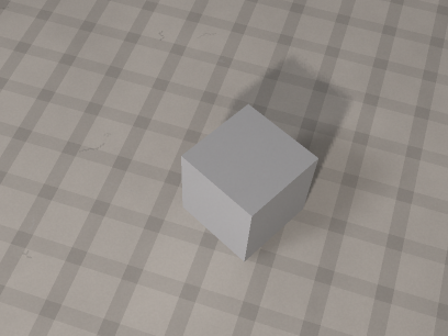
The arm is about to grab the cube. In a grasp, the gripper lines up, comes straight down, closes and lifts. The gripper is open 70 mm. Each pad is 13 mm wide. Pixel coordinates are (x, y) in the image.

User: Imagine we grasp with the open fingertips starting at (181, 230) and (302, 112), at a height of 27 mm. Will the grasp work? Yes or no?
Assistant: Yes
